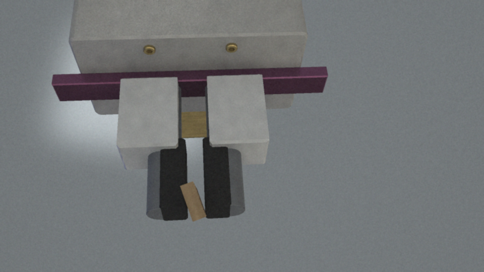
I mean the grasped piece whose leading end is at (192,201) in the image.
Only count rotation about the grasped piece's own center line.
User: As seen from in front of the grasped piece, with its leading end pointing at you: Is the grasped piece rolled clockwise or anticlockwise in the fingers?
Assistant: Anticlockwise
